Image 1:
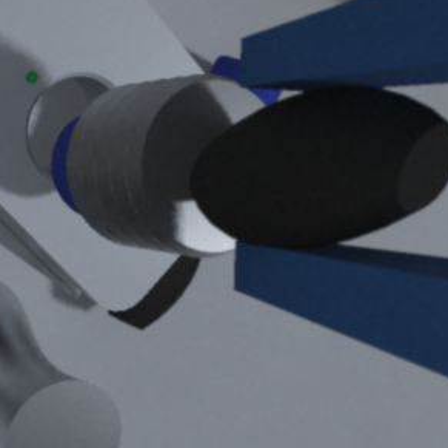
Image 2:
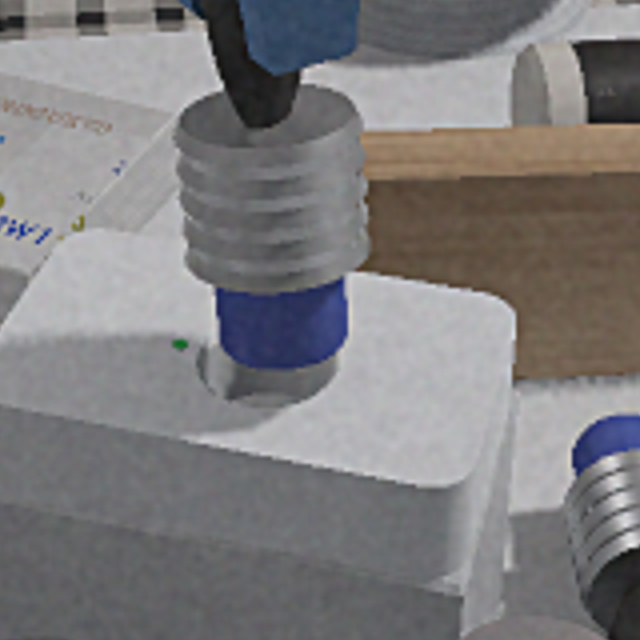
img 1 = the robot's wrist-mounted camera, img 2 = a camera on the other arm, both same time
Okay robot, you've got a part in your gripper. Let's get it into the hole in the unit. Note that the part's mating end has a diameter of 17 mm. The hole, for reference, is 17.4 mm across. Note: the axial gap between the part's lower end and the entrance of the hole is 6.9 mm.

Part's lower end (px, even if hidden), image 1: (97, 165)
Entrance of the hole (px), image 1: (78, 129)
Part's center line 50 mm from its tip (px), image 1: (314, 166)
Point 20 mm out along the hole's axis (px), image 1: (139, 150)
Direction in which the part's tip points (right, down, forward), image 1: [-0.37, 0.00, 0.93]
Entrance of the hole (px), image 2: (267, 361)
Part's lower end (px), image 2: (284, 339)
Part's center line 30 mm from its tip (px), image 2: (268, 126)
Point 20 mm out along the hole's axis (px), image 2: (267, 239)
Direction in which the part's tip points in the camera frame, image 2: [0.05, 0.93, 0.37]
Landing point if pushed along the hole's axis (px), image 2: (284, 380)
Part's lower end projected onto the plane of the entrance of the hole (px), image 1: (77, 157)

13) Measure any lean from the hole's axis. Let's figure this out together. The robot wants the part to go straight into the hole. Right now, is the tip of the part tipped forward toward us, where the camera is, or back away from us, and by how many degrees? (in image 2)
Forward toward us, 10 degrees.

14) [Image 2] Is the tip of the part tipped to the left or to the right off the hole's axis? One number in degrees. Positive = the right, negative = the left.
4

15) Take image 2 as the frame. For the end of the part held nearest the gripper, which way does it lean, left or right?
left

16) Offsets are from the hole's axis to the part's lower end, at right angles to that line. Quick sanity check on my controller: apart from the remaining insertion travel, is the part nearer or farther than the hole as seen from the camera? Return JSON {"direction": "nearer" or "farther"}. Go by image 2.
{"direction": "nearer"}

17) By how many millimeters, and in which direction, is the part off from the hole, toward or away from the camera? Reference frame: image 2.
4.0 mm toward the camera
